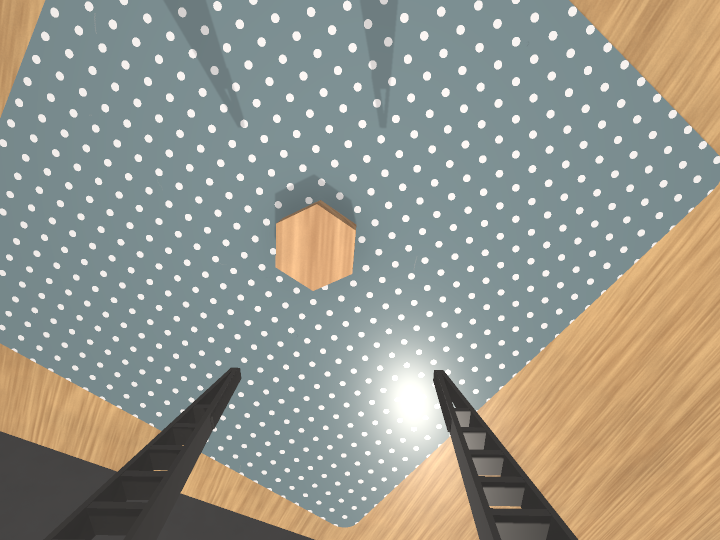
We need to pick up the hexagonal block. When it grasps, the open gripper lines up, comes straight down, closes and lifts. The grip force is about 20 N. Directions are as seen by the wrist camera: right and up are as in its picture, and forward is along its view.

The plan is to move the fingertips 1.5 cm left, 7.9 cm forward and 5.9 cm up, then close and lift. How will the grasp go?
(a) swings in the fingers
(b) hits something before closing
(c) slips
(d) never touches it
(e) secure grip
e

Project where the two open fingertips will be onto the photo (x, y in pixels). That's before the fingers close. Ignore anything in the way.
(259, 233) and (379, 234)

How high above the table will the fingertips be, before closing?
0.8 cm

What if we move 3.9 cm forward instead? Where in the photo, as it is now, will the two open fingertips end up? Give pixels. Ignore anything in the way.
(268, 349) and (416, 350)

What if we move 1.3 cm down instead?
(241, 407) and (433, 410)
